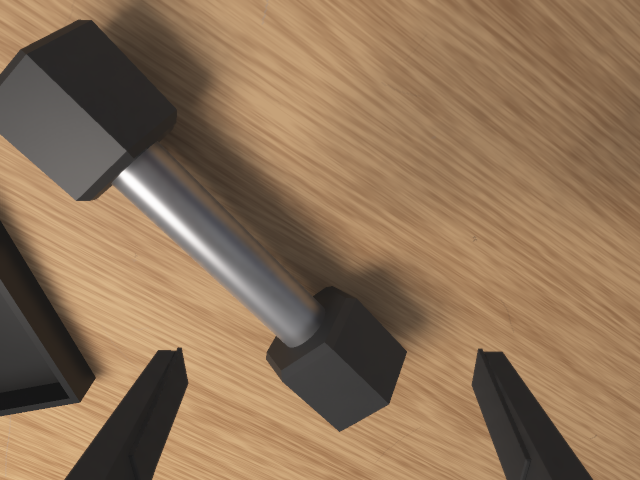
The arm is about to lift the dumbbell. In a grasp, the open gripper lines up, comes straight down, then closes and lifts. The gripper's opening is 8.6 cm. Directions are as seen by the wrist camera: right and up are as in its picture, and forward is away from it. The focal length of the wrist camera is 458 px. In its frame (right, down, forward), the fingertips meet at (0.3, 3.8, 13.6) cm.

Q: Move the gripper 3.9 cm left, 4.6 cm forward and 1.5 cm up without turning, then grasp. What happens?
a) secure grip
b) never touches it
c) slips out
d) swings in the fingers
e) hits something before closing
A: b

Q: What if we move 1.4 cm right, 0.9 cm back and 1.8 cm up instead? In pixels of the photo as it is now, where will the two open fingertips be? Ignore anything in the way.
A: (227, 309) and (538, 310)

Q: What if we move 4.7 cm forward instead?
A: (219, 333) and (434, 334)

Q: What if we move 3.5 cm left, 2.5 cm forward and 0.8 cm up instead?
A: (106, 323) and (349, 323)

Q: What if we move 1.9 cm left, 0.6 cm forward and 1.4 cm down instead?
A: (129, 404) and (404, 407)

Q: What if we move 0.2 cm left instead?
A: (179, 365) and (468, 366)

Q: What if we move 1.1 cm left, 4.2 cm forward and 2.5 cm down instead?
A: (189, 399) and (410, 400)
